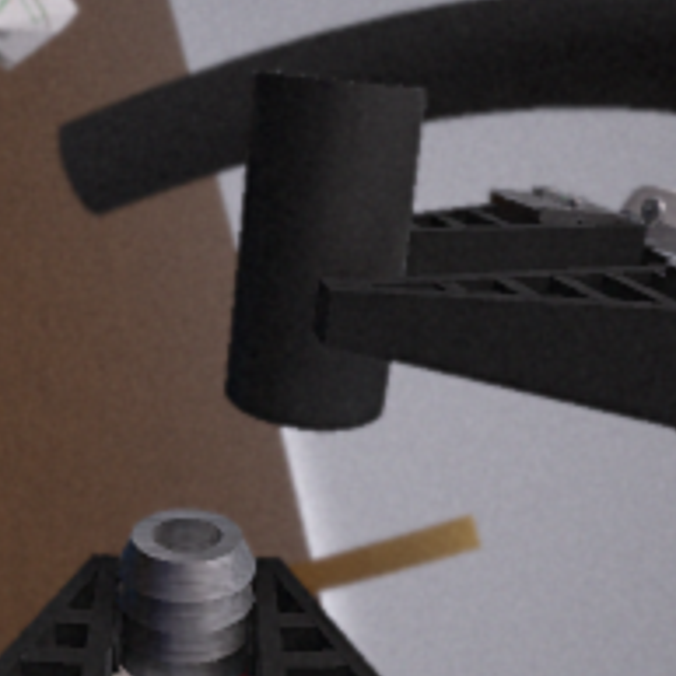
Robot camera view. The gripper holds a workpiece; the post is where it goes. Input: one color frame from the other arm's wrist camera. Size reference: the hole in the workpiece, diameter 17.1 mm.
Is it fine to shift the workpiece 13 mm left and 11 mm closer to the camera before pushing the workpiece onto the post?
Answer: Not yet. Tilt the workpiece's rear end 4° left, pivoting on its leading end. Then make that move, and guide it straight on.

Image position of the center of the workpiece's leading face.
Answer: (304, 399)

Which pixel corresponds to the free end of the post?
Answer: (186, 534)

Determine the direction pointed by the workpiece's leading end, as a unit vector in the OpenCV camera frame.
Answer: [-0.07, 0.96, 0.28]

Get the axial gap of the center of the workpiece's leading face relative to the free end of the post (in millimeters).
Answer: 14

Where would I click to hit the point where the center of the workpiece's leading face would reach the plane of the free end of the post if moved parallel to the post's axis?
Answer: (297, 498)

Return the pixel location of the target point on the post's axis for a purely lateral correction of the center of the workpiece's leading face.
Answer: (188, 428)

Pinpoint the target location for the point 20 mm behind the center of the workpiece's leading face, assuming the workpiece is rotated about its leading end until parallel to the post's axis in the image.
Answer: (311, 239)

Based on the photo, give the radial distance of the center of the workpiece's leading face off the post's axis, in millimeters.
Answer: 17
